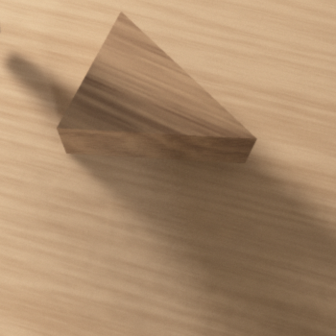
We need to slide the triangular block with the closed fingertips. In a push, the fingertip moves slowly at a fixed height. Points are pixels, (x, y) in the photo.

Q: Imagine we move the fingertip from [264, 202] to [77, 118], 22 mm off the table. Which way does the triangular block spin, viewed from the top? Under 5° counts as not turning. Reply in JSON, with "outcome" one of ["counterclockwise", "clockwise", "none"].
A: {"outcome": "clockwise"}
